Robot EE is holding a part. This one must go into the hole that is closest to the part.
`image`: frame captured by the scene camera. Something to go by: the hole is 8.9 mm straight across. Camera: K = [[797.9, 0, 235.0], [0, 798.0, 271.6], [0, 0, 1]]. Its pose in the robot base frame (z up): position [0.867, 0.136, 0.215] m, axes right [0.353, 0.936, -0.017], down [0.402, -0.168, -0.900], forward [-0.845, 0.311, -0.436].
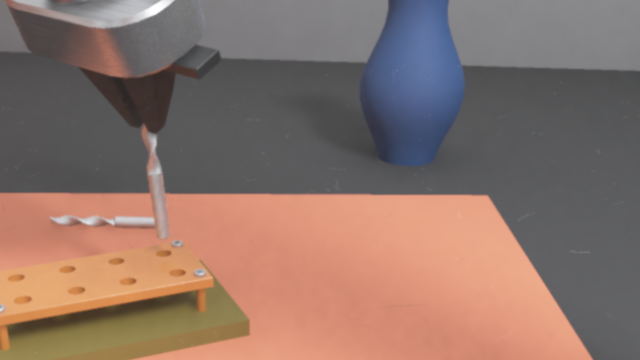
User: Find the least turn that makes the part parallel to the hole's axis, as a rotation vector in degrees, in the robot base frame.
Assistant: [-3, 6, 0]
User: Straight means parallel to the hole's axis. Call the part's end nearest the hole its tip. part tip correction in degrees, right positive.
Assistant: -4
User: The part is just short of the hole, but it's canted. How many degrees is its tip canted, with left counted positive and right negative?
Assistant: -4°
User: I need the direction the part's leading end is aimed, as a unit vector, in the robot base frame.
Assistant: [0.11, 0.05, -0.99]
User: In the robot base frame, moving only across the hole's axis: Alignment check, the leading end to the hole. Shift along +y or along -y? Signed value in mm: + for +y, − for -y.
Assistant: -0.8
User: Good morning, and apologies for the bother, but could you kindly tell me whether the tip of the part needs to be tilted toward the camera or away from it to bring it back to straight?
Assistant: Away
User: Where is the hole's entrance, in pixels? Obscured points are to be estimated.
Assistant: (163, 253)
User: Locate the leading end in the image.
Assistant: (163, 237)
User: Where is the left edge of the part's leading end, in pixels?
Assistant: (158, 238)
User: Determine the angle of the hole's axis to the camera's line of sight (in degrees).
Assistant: 66 degrees
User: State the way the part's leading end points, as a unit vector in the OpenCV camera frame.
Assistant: [0.10, 0.93, 0.36]
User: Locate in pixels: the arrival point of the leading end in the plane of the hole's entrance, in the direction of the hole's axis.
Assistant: (164, 252)
